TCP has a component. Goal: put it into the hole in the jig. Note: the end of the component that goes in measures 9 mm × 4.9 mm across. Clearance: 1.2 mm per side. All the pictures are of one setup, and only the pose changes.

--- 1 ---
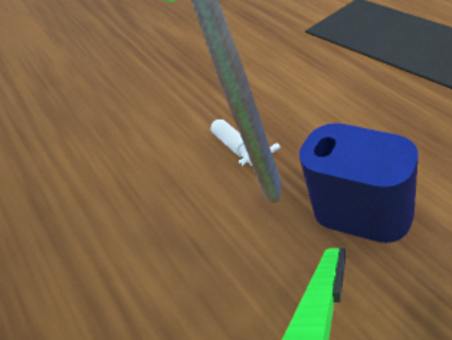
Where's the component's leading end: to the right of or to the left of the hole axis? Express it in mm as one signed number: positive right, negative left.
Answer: -21.1
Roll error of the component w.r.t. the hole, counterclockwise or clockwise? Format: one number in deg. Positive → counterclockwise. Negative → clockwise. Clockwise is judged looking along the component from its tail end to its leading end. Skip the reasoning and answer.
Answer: 20
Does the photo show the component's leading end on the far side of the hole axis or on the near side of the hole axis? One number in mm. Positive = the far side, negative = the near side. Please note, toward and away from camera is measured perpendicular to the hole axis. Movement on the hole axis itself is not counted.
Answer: -26.2
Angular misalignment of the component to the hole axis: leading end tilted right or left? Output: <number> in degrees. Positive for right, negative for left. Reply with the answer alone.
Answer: 0
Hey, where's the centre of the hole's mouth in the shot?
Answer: (325, 146)
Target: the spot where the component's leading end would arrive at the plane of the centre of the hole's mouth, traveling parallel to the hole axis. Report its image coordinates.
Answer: (281, 211)

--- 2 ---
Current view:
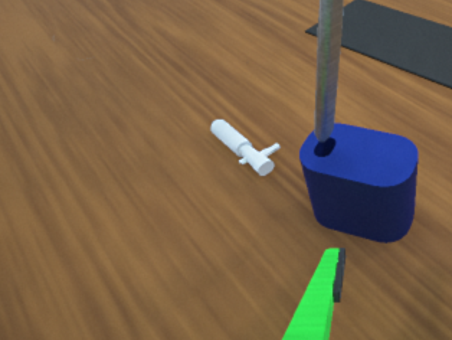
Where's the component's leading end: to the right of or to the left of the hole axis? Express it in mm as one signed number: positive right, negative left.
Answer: 0.1
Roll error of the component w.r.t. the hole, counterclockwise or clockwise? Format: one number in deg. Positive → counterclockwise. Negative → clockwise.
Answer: -13
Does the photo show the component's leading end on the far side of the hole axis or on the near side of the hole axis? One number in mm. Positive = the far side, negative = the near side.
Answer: 0.0
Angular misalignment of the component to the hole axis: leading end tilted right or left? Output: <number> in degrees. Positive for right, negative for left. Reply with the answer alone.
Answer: -10
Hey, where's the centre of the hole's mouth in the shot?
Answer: (325, 146)
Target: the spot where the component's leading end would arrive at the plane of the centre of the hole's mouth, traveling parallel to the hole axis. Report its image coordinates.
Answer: (325, 146)

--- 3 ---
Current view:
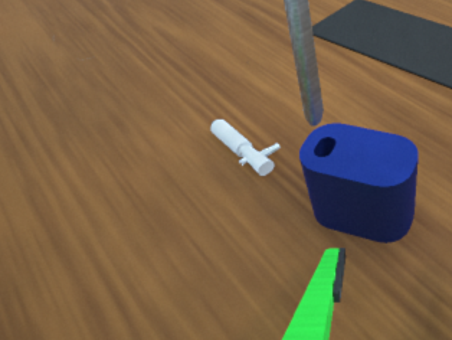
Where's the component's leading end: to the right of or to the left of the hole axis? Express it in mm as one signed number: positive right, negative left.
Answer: -1.8
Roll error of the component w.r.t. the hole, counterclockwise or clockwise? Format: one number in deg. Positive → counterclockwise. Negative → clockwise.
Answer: -6
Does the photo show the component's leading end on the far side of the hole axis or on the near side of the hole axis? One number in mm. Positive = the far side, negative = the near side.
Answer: 3.3
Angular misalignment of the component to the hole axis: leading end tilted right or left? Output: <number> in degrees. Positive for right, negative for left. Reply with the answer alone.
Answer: -2
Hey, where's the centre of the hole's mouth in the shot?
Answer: (325, 146)
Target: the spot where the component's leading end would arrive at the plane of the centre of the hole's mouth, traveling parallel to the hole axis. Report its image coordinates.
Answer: (319, 142)

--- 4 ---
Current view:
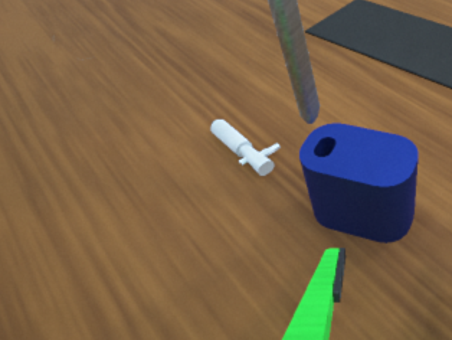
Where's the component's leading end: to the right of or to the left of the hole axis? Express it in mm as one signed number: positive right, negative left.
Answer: -2.7
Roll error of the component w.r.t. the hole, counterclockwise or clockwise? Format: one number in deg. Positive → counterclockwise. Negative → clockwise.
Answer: -5
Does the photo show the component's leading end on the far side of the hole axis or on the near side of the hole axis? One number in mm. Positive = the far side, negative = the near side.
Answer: -4.0
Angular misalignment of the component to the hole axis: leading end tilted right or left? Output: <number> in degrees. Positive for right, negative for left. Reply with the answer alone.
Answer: 2
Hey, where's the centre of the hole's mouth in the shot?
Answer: (325, 146)
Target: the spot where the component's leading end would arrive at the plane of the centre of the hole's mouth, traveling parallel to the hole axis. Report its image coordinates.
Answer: (319, 155)

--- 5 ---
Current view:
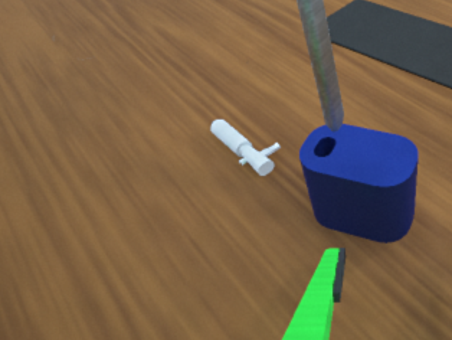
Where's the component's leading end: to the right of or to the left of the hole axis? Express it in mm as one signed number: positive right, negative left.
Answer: 5.5
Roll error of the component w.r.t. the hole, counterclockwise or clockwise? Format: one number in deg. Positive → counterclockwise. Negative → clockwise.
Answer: -6
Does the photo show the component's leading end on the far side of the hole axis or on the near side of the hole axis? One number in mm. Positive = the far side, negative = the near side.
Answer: -3.0
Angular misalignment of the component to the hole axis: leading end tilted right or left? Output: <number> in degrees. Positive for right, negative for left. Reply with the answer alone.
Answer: 3
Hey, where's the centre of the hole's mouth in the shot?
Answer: (325, 146)
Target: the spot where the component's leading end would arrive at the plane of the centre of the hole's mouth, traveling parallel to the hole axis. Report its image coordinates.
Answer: (339, 150)
